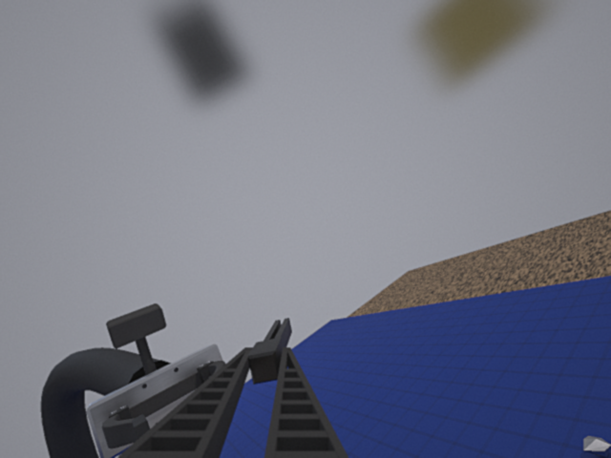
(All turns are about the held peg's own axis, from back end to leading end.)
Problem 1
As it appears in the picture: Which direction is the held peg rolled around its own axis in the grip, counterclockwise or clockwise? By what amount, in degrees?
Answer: Counterclockwise, 12°
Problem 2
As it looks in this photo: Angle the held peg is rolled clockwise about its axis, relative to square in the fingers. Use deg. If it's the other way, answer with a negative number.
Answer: -12
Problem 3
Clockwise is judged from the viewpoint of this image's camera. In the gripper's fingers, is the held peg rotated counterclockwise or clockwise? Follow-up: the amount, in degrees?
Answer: Counterclockwise, 12°
